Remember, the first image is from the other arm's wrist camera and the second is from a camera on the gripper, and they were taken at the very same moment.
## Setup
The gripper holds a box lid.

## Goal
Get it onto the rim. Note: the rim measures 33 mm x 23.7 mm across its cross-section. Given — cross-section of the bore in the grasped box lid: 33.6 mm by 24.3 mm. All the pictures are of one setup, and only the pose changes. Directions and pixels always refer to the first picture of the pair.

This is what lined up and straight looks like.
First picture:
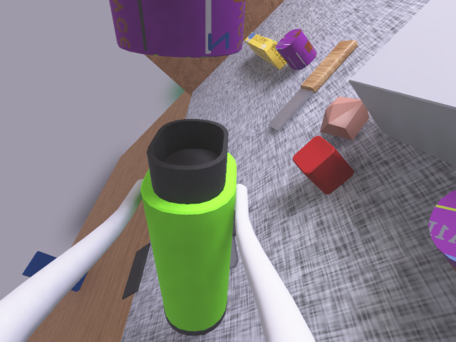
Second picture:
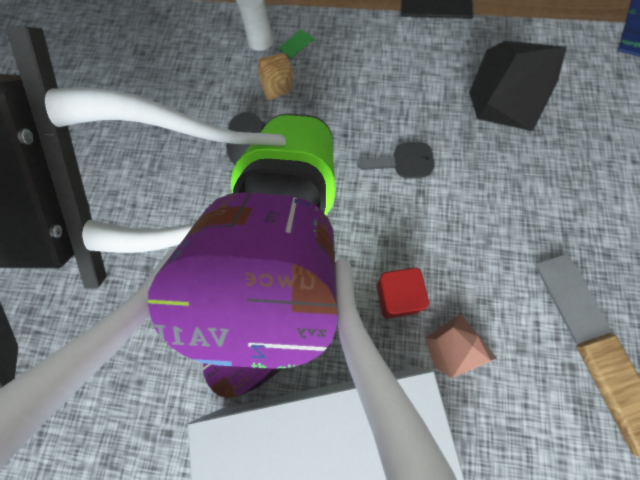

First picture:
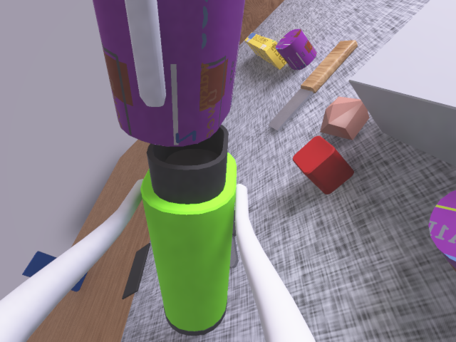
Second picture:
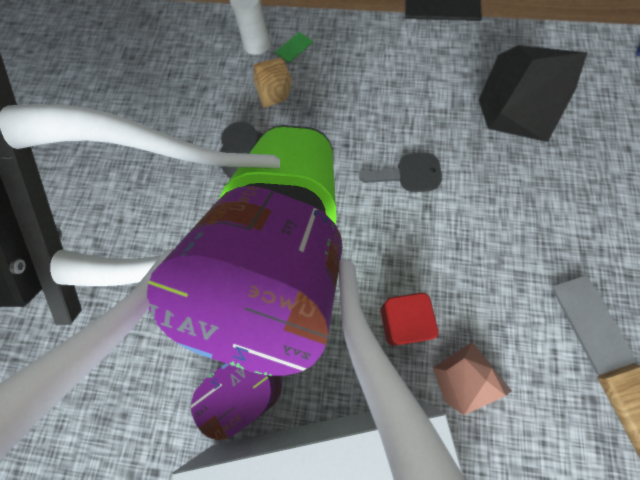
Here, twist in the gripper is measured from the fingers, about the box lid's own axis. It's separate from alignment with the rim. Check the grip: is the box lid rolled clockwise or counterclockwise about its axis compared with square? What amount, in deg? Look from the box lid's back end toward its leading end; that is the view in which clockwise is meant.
15° clockwise

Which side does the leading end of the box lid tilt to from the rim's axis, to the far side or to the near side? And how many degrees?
8° to the far side

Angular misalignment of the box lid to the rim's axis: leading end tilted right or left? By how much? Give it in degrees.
3° left

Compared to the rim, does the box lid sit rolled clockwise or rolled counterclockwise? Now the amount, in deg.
15° clockwise
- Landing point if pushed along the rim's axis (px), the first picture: [181, 136]

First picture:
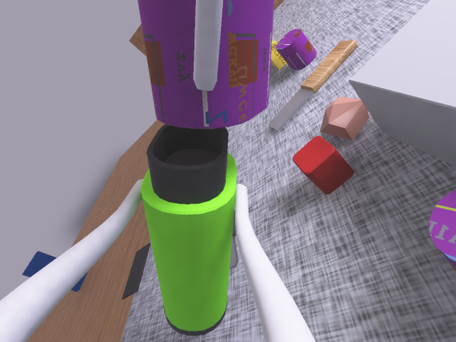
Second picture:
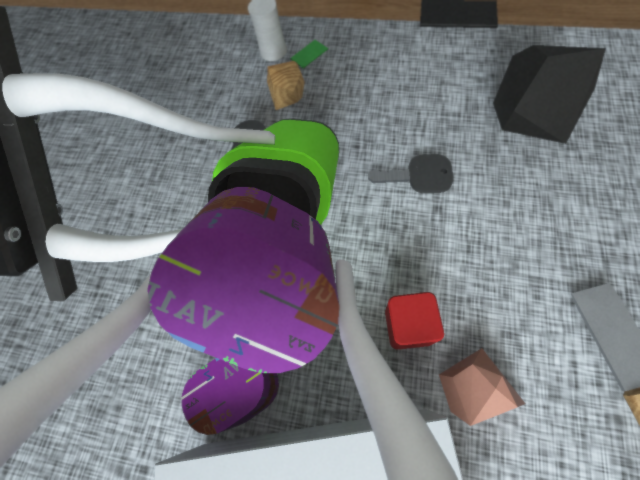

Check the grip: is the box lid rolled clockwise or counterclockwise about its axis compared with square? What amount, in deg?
25° clockwise

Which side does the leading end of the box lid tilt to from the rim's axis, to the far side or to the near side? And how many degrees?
7° to the near side

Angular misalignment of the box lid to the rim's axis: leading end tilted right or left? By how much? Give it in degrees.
3° right

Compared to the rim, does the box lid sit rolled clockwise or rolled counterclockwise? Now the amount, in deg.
25° clockwise
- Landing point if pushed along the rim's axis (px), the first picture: [215, 137]

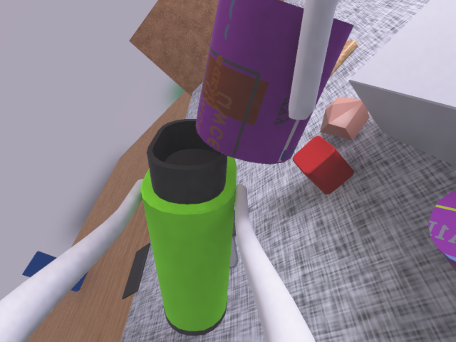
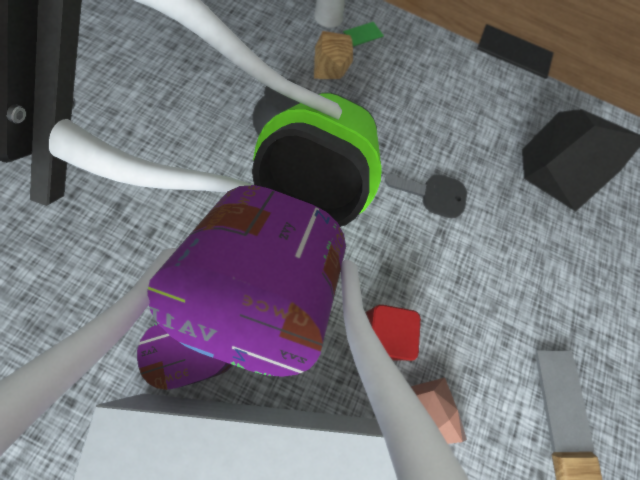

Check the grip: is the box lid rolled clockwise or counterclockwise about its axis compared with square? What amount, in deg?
13° clockwise

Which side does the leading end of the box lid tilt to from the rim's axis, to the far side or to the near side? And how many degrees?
1° to the far side

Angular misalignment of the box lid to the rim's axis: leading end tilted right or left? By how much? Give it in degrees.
12° left

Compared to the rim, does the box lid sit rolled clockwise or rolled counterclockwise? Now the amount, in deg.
5° counterclockwise
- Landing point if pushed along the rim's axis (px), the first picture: [242, 145]

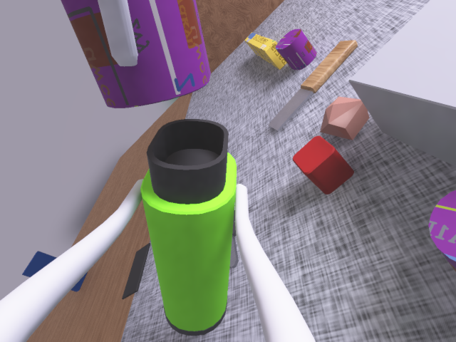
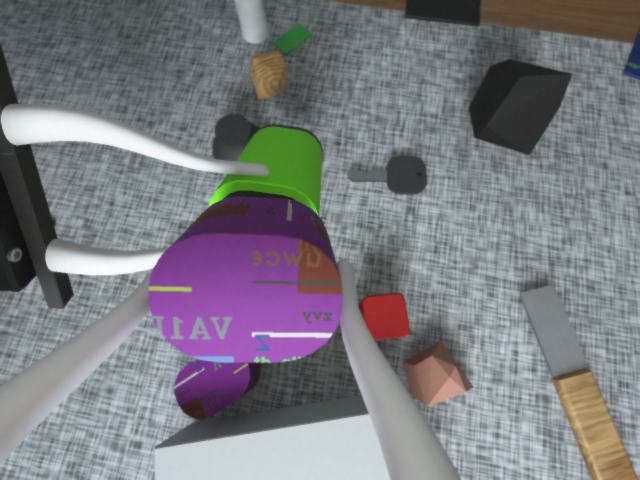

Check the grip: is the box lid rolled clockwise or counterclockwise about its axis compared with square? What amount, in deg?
0°

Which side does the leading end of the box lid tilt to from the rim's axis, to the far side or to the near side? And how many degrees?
7° to the near side

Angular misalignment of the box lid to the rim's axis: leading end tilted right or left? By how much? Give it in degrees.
12° right

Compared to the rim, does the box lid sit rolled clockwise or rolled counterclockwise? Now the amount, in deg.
4° counterclockwise
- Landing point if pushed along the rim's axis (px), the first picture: [168, 133]
